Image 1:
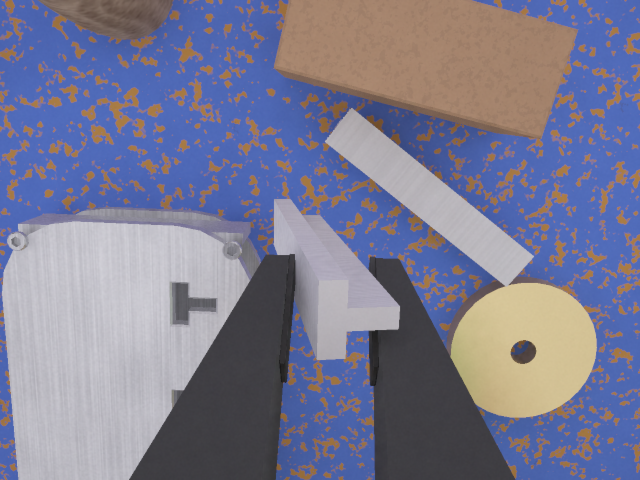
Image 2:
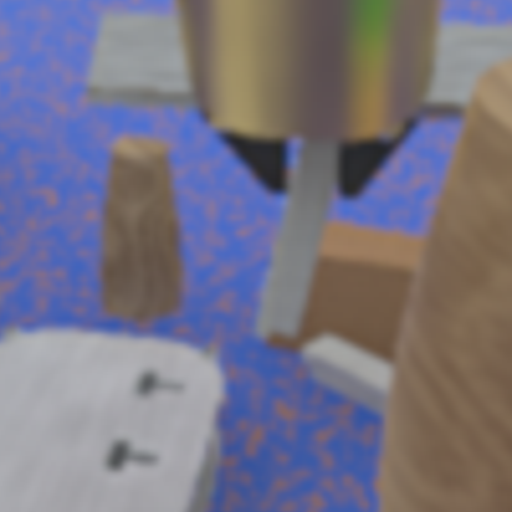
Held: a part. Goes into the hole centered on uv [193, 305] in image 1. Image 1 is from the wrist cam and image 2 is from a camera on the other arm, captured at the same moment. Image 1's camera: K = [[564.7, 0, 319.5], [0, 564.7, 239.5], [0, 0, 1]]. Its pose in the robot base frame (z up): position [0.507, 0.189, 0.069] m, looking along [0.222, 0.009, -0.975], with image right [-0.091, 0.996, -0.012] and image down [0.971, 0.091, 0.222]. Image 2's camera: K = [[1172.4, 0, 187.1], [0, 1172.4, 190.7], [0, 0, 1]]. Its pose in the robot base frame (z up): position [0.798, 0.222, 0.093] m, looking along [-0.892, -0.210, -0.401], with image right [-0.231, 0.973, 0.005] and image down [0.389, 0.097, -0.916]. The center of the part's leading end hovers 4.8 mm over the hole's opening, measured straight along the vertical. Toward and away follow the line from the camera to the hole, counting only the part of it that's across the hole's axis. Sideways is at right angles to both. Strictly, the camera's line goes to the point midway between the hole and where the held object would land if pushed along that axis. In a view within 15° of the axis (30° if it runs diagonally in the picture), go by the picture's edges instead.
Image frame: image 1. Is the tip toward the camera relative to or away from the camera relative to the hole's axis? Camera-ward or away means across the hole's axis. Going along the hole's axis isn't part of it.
toward

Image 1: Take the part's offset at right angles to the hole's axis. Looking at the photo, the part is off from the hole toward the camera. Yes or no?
Yes

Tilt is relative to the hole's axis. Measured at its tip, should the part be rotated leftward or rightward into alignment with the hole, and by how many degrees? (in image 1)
Rightward, 9.5°

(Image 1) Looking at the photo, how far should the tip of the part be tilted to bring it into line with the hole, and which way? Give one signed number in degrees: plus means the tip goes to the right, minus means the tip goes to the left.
9.5°

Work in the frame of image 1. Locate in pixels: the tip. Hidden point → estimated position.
(296,221)

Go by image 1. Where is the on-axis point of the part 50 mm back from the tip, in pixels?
(338,287)

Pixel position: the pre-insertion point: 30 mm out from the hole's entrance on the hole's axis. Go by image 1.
(159,354)

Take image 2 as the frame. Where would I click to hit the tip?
(275,328)

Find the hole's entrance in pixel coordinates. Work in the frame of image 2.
(160,383)

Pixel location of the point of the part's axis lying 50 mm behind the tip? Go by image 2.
(319,157)

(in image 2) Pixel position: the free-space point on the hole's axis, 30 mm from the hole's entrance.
(159,276)

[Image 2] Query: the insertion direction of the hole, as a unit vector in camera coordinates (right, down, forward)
[0.00, 0.92, 0.40]

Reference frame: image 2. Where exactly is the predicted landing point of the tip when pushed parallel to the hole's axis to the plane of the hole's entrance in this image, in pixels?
(275,344)

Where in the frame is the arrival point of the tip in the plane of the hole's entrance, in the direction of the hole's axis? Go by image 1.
(297,217)
